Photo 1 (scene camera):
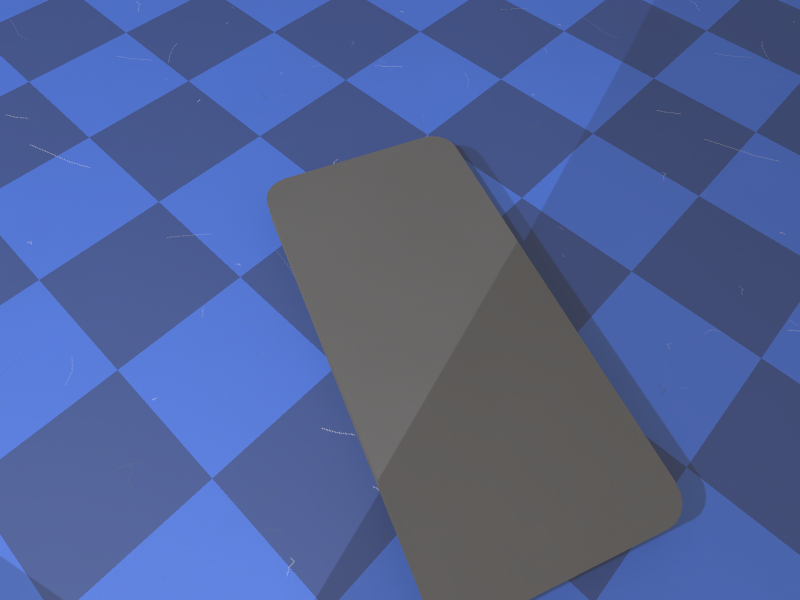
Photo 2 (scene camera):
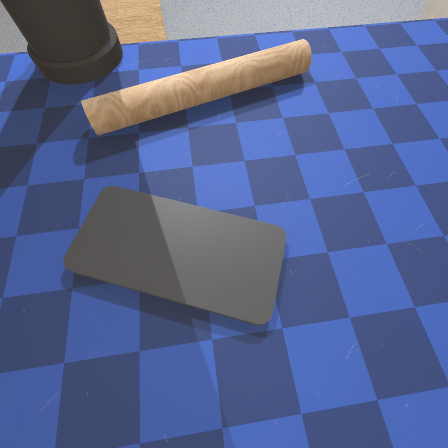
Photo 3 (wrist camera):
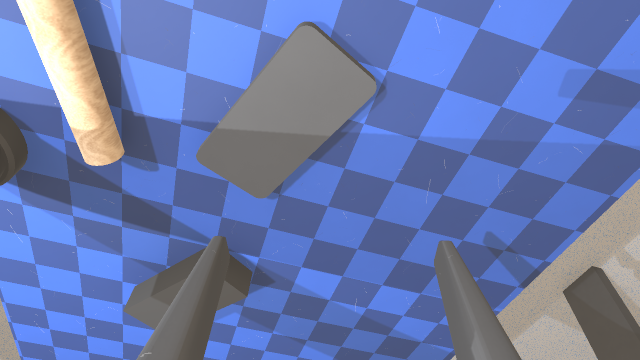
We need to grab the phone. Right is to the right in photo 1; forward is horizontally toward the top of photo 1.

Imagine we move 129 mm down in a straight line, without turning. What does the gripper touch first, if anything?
Nothing
